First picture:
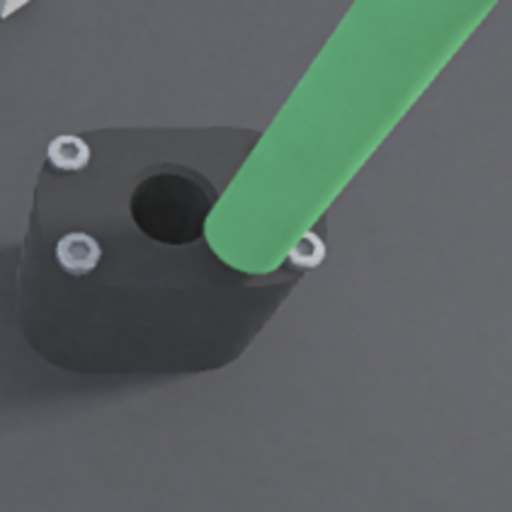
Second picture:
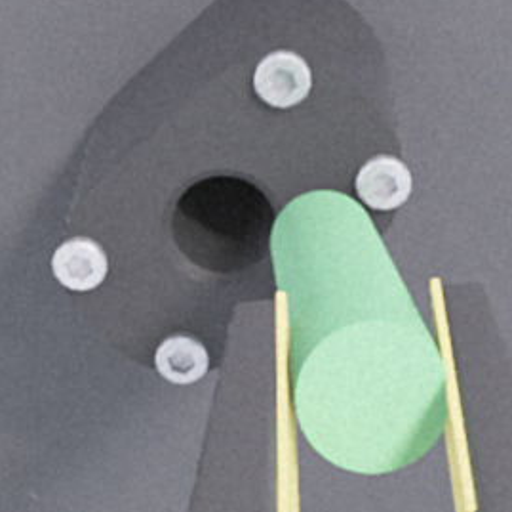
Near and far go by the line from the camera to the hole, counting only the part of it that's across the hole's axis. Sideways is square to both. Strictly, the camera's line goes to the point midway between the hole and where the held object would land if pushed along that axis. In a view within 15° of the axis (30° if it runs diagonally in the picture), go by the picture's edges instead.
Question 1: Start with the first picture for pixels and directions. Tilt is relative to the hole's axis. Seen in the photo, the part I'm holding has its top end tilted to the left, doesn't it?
No
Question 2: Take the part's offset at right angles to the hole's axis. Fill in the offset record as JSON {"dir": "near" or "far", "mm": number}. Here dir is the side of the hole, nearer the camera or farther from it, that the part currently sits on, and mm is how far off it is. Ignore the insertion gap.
{"dir": "near", "mm": 2.4}
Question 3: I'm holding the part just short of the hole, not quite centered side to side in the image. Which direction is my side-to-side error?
Rightward.
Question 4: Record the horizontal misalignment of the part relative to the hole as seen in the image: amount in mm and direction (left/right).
11.7 mm right
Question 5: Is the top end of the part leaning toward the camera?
No
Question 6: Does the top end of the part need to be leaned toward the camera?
Yes
